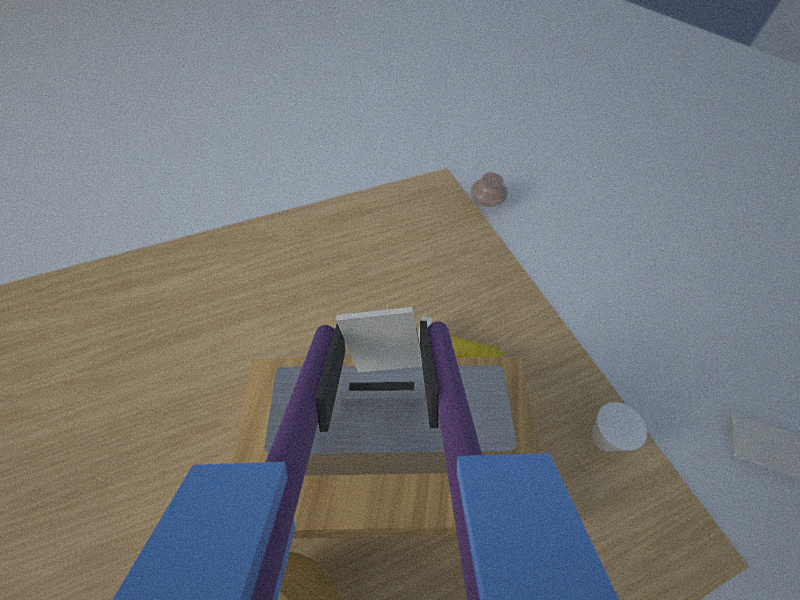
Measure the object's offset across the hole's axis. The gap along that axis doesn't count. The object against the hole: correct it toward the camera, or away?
toward the camera
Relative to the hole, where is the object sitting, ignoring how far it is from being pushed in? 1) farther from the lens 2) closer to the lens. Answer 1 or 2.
1
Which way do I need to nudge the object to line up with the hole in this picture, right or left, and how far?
Left, 2.9 mm
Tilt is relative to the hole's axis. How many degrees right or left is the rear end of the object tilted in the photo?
11° left.
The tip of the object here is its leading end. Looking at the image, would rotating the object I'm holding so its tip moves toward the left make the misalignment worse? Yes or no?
No
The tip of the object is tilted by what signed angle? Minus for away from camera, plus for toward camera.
+5°
